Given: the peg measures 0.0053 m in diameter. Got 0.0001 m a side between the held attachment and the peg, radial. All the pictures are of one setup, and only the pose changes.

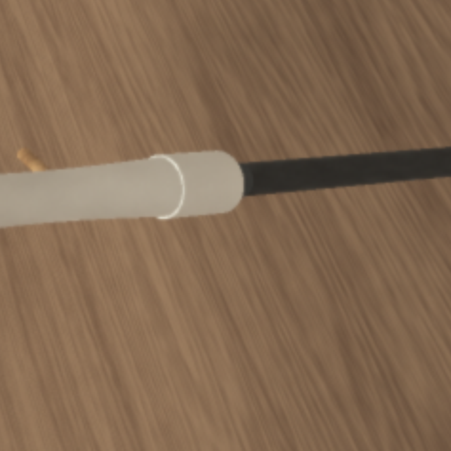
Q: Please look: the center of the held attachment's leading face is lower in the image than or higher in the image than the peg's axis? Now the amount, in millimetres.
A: 0.0 mm
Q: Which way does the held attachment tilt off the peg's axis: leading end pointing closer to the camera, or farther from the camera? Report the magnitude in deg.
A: 0 degrees
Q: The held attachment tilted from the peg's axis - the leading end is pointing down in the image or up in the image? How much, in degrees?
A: 0 degrees
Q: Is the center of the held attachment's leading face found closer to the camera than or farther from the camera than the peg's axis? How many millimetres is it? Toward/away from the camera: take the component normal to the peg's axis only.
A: 0.0 mm
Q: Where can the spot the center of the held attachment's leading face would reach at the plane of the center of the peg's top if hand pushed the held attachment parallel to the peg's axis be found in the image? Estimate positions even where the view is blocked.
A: [239, 180]

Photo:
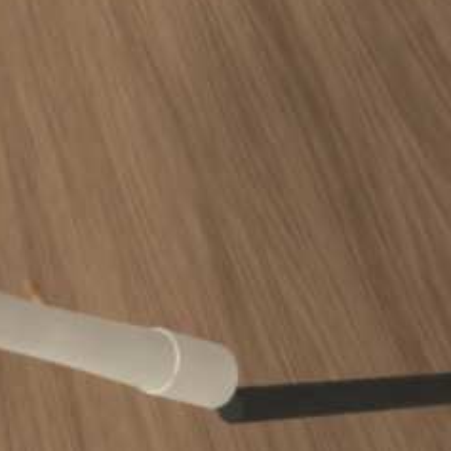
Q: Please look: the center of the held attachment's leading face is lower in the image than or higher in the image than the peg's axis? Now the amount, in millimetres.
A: 4.5 mm higher
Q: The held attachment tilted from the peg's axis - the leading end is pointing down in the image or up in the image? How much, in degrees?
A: 14 degrees down
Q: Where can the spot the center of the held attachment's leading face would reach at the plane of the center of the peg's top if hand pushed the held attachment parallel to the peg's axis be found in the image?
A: [227, 375]

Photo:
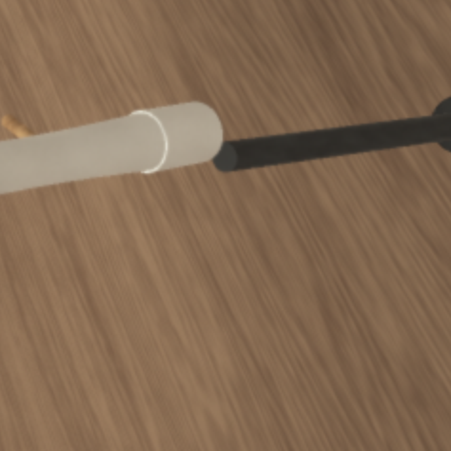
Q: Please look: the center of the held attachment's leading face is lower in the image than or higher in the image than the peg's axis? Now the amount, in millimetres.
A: 4.6 mm higher
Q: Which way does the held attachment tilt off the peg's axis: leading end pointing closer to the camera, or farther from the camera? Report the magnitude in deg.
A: 1 degree farther
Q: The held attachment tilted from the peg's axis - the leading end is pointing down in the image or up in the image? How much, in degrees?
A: 3 degrees up
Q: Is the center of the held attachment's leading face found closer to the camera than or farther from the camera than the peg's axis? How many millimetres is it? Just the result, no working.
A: 6.6 mm closer
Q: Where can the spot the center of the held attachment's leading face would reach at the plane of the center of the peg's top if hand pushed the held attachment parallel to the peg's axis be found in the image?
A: [252, 125]

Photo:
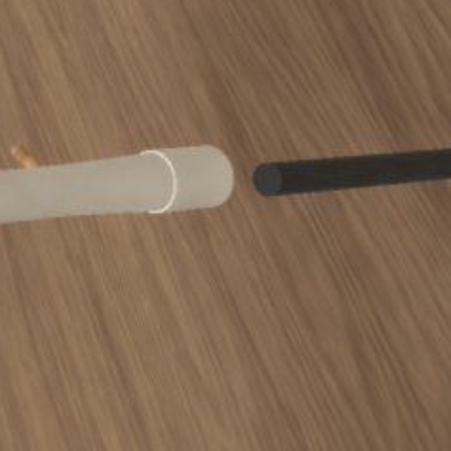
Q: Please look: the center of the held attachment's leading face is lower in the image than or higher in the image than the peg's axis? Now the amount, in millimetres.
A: 1.3 mm higher
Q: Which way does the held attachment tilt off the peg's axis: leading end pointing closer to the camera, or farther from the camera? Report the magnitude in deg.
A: 1 degree farther
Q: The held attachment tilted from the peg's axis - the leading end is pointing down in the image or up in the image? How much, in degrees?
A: 1 degree up
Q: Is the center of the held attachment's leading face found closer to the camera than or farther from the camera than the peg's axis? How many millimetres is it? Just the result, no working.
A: 4.0 mm farther
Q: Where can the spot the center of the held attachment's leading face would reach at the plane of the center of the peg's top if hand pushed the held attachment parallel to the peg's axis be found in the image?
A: [244, 173]

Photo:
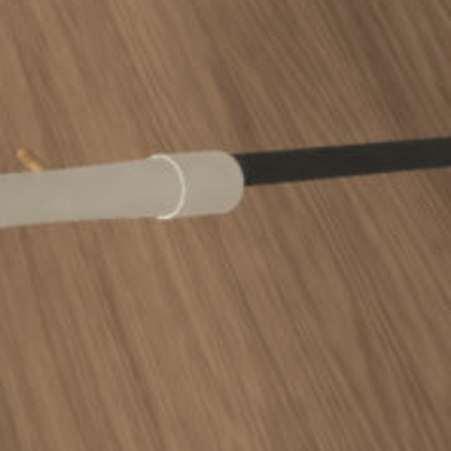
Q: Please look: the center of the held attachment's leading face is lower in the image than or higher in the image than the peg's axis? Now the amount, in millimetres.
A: 1.5 mm lower
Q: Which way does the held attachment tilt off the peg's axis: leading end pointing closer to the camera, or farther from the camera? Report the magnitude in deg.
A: 2 degrees farther
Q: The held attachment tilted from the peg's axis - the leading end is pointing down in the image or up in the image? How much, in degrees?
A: 0 degrees
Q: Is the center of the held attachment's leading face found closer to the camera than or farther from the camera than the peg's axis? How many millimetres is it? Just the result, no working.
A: 0.2 mm farther
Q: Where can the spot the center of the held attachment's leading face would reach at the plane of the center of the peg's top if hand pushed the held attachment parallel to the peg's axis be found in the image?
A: [235, 180]
